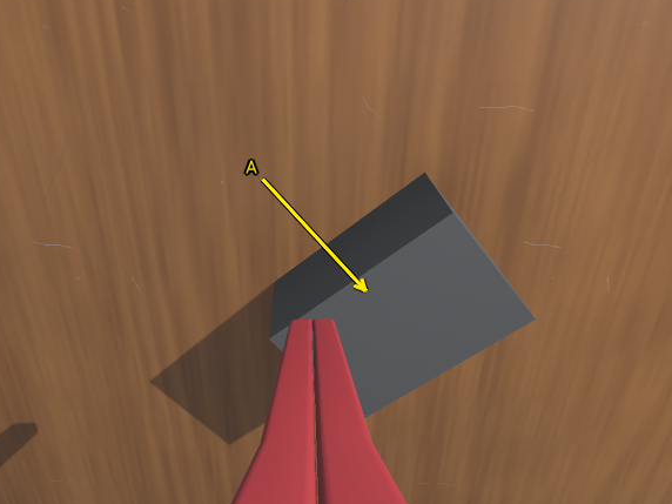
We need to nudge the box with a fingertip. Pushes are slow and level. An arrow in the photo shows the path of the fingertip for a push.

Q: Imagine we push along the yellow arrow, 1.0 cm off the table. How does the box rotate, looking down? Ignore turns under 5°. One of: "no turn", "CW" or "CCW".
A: CCW
